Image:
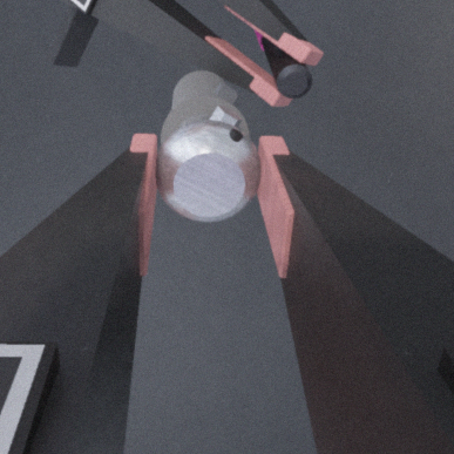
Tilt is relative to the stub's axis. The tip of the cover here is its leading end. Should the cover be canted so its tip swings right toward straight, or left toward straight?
Right

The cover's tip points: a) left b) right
a

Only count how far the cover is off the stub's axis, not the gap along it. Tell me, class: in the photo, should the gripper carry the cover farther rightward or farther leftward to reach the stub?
It should carry it farther rightward.

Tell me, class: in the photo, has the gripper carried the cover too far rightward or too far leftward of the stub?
It has carried it too far leftward.

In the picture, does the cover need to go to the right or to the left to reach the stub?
It needs to go to the right.
